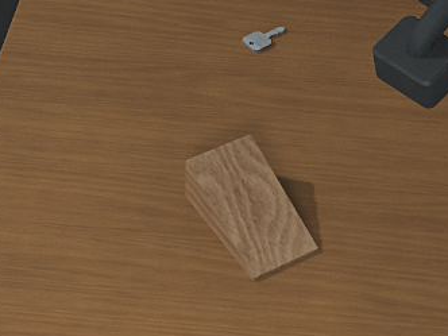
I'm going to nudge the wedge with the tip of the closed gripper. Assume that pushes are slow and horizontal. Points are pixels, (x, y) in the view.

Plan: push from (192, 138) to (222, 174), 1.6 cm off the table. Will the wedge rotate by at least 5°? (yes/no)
no
